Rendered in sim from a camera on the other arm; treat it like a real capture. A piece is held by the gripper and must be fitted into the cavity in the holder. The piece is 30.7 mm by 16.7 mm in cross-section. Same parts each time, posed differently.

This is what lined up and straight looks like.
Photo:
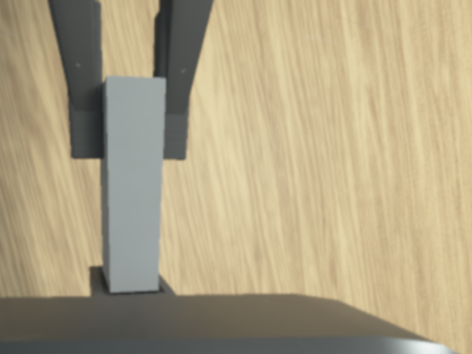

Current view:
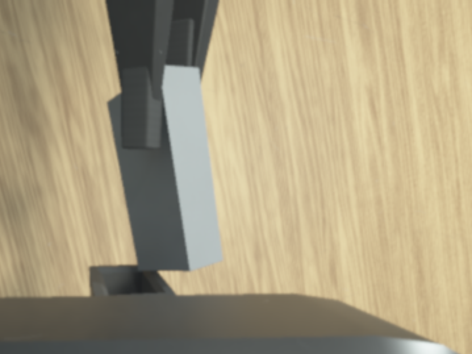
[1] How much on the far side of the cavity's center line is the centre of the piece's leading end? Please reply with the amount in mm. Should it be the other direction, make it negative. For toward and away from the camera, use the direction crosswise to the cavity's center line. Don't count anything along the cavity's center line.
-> +5
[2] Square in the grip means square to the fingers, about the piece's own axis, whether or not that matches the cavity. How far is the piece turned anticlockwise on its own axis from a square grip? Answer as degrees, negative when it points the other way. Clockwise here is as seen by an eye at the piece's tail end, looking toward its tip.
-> -27.7
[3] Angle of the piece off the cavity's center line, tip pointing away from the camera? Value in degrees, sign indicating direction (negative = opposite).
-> -6.8

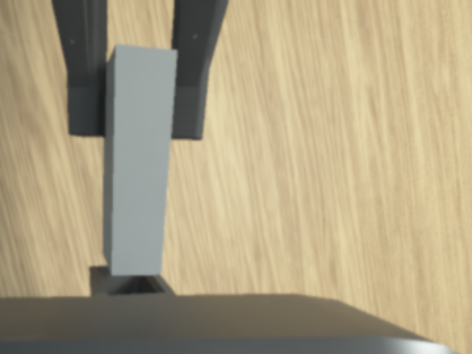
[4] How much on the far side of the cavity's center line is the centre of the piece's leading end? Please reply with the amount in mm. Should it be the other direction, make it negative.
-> -2
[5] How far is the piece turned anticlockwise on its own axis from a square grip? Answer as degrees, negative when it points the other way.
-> +27.5
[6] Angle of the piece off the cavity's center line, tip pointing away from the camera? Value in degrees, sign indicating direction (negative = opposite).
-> -0.3

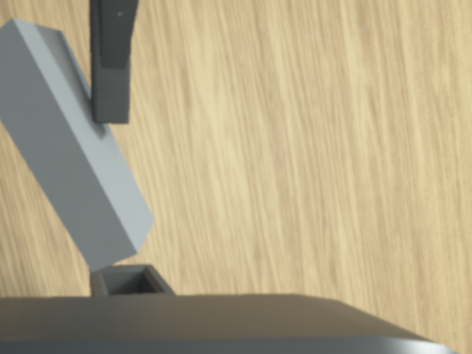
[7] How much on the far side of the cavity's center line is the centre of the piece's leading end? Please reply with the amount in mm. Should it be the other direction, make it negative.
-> -10
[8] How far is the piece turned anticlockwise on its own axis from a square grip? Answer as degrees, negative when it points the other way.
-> -24.7
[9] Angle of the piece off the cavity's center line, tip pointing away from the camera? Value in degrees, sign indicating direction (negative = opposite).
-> +3.3

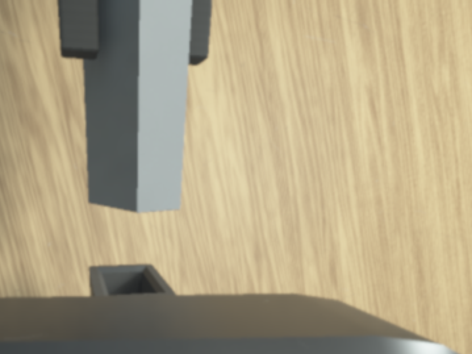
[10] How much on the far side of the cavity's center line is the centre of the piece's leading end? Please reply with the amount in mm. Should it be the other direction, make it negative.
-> -6
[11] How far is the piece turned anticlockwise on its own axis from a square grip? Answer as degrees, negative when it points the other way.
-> +25.0
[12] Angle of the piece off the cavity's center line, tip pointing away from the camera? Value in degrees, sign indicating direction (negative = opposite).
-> 0.0

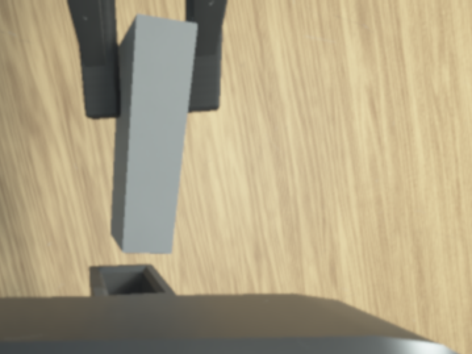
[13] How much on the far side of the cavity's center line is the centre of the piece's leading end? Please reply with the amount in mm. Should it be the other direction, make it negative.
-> 0
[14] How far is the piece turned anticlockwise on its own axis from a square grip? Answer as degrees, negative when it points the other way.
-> +20.5
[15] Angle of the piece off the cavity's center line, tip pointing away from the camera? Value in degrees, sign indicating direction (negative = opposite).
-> 0.0

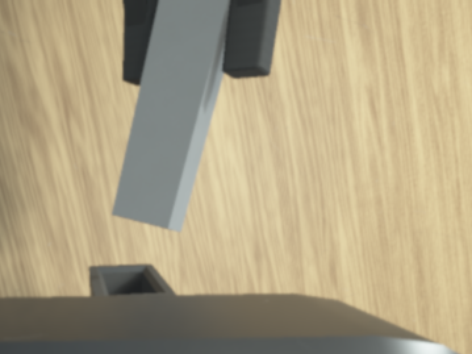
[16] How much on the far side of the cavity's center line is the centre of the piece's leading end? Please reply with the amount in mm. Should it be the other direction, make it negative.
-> -15
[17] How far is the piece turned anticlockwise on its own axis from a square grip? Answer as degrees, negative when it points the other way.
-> +19.4
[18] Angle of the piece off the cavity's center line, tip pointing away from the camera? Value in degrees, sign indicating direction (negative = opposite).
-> -8.4

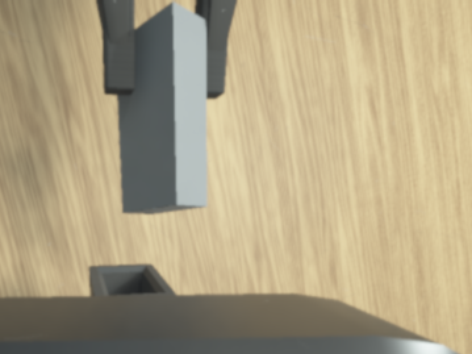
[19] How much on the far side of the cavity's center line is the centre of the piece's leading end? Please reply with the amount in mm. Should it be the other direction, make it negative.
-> +16
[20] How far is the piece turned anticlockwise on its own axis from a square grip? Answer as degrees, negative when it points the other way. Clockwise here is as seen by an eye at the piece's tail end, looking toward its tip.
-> +30.9
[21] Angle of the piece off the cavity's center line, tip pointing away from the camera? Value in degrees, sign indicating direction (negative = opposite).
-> -12.4
